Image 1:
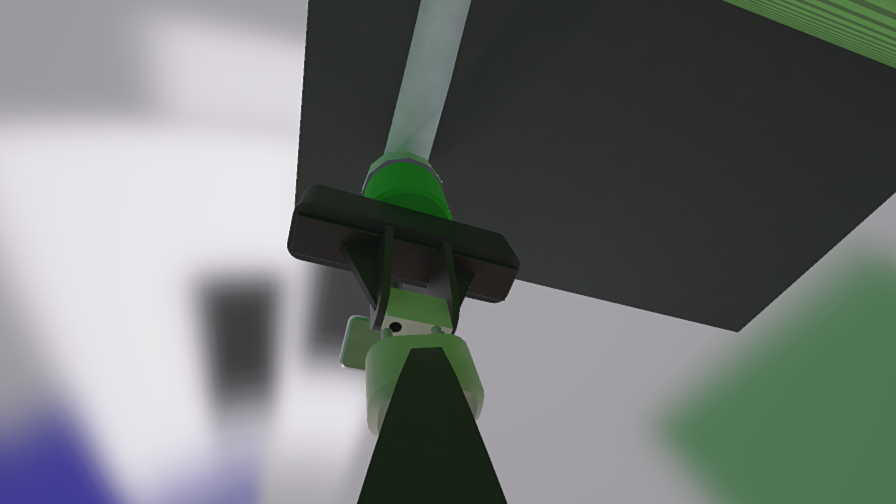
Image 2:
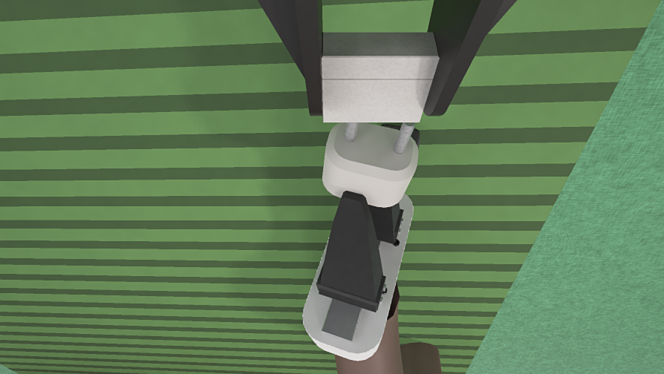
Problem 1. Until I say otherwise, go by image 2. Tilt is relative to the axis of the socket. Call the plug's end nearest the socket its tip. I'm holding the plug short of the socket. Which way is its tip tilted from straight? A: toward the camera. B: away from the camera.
B
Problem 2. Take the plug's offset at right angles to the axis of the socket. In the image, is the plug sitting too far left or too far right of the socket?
Right
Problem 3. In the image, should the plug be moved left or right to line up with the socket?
Left
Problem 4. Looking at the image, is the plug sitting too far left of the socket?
No
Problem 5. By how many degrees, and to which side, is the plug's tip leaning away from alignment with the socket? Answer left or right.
4.7 degrees, right
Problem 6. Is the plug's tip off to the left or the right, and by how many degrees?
The right, 4.7°
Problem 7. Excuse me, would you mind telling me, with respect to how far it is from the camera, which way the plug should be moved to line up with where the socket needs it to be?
Nearer the camera
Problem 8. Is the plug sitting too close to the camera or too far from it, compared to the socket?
Too far
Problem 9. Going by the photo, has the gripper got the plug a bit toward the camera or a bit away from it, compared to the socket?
A bit away from the camera, 8.8 mm.
